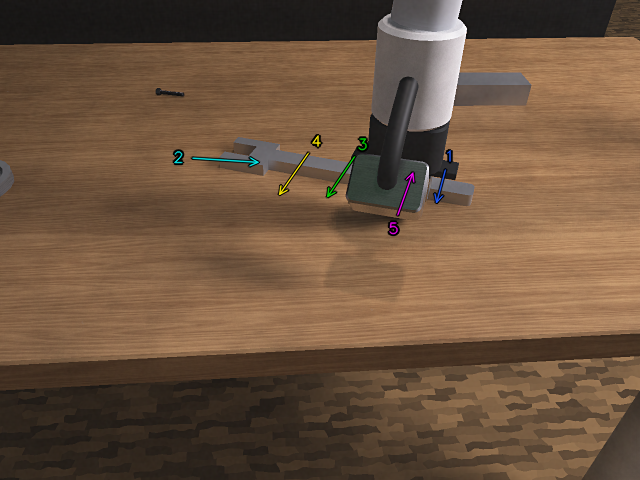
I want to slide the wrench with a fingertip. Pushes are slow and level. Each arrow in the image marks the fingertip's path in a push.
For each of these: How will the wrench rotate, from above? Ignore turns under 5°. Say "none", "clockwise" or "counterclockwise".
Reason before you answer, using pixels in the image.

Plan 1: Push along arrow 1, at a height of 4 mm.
Center of mass: [333, 170]
Path: [445, 169] to [436, 202]
Looking along the push, its line passes 105 mm left of the center of mass.
Pushing on the left turns it clockwise.
Answer: clockwise
